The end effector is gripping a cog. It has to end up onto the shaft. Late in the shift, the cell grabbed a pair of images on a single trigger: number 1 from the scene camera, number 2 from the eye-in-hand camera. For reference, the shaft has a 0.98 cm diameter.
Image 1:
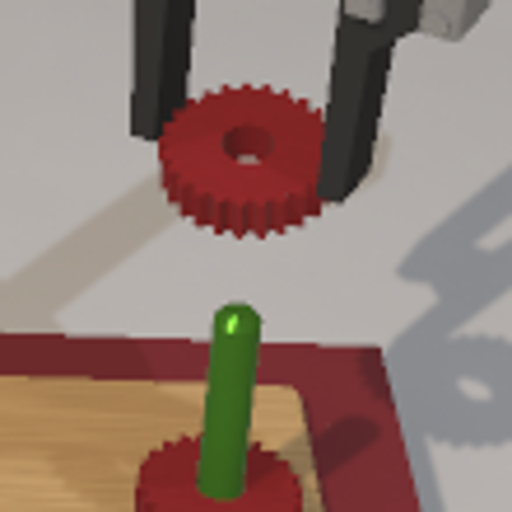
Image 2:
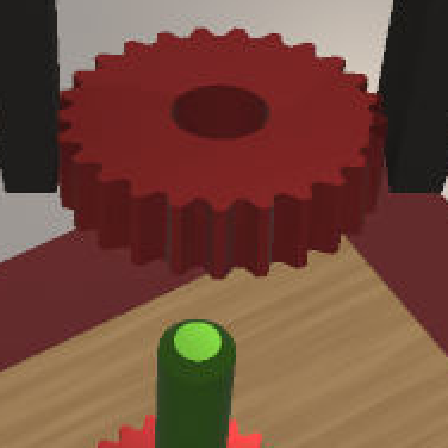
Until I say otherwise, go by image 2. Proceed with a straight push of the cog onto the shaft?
Not yet. Tilt the cog's back end 14° toward the viewer, pivoting on its bottom. Move the cog 1 mm to the left. Then push it straight on.
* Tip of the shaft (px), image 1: (238, 310)
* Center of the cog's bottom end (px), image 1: (248, 175)
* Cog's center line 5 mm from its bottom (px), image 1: (248, 157)
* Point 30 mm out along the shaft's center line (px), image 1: (252, 181)
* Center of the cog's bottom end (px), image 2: (218, 178)
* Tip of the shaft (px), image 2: (197, 341)
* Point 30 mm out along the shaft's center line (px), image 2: (207, 182)
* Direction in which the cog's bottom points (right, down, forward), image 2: [0.01, 0.78, 0.63]
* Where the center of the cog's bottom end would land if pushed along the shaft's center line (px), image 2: (206, 342)
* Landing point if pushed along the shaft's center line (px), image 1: (234, 308)

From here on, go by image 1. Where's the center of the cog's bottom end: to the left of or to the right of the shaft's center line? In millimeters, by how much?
Left, 1 mm
